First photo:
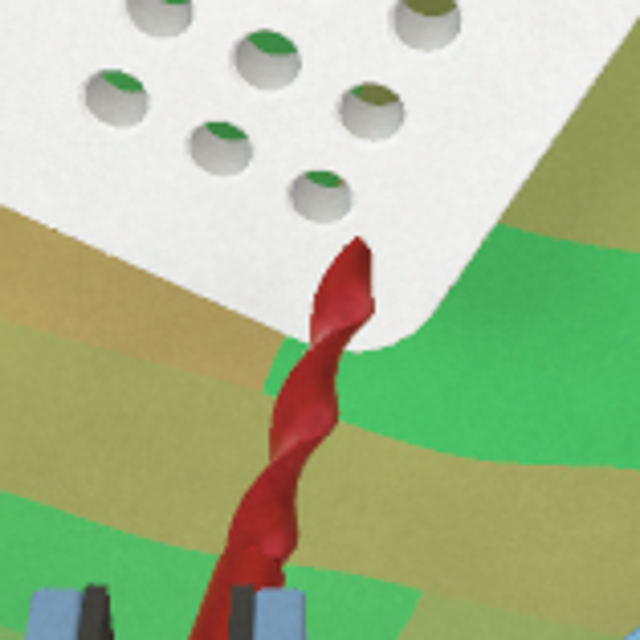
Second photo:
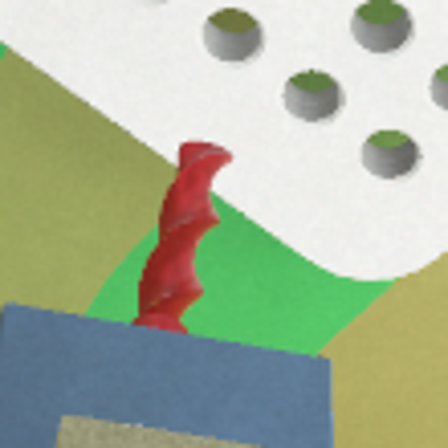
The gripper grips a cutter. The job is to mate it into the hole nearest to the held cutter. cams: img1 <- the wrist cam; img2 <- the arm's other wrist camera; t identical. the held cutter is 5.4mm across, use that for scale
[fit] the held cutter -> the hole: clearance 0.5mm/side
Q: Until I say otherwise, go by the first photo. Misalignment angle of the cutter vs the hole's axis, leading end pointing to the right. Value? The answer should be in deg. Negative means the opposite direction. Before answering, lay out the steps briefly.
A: Leading end at (359, 261)
30 mm back along its center line: (273, 509)
If it were straight, that would be at (321, 497)
The difference has a component of 46.0 px to the left
At about 13.05 px/mm, that's 46.0 / 13.05 = 3.5 mm
Its rear end leans asin(3.5 / 30) = 7° that way, so its leading end points to the right
Answer: 7
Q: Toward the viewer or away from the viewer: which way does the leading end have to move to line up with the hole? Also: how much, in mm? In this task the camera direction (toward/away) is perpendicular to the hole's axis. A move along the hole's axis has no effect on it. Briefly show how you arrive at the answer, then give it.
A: The first photo: leading end at (359, 261), hole at (371, 116)
The second photo: leading end at (206, 153), hole at (230, 37)
Let g be the gap along the axis, d the offset away from the first photo's camera, and s the offset to the right in the first photo
s ≈ 1.1 mm
In the first photo it looks 12.3 mm out along the axis: 0.53 g + 0.85 d - 0.01 s = 12.3
In the second photo it looks -1.0 mm across the axis (right is positive): -0.97 d - 0.24 s = -1.0
Solving: g = 22.0 mm, d = 0.8 mm
Answer: Toward, 0.8 mm
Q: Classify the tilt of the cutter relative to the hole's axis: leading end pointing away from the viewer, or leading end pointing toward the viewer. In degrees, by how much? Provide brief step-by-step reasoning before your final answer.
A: Leading end at (359, 261)
30 mm back along its center line: (273, 509)
If it were straight, that would be at (321, 497)
The difference has a component of 22.7 px away from the viewer
At about 9.31 px/mm, that's 22.7 / 9.31 = 2.4 mm
Its rear end leans asin(2.4 / 30) = 5° that way, so its leading end points toward the viewer
Answer: Toward, 5°
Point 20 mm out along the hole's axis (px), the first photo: (350, 239)
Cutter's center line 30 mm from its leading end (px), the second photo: (167, 303)
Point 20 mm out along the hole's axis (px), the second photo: (219, 136)
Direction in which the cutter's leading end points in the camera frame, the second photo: [0.06, -0.47, 0.88]
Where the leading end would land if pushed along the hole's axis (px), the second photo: (220, 44)
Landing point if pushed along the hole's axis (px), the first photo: (382, 124)
